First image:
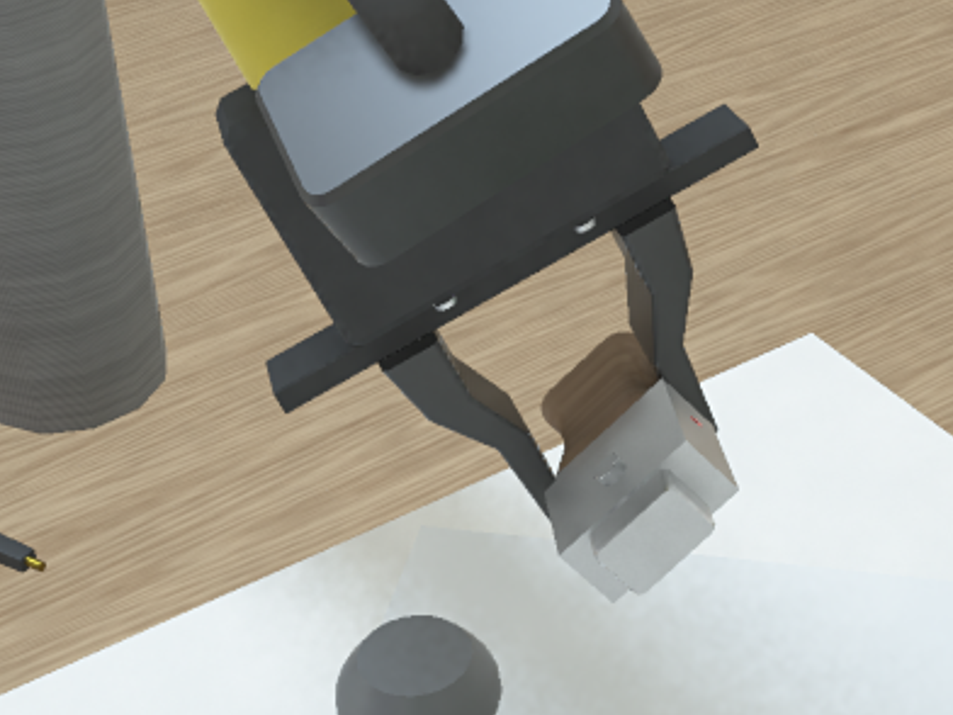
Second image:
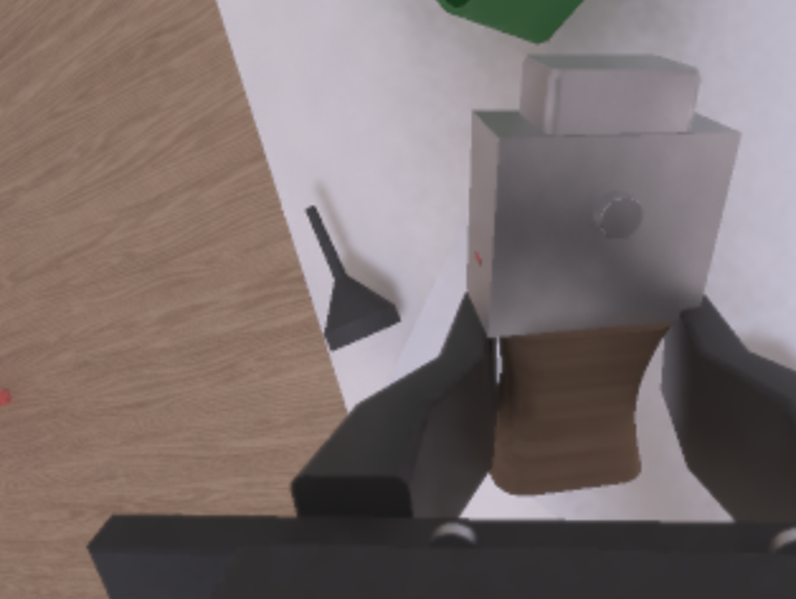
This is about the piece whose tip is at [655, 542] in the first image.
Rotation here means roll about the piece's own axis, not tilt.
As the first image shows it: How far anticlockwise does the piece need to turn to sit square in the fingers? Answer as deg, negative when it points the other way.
-17
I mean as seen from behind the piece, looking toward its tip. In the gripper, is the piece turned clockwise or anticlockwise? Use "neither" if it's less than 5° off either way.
clockwise
